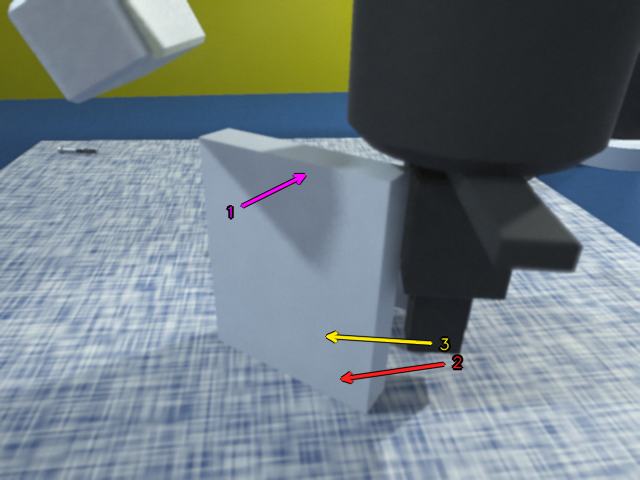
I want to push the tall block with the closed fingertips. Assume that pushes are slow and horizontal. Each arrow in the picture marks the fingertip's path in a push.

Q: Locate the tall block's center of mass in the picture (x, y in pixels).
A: [296, 270]

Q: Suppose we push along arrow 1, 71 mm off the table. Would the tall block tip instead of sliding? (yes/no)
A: yes
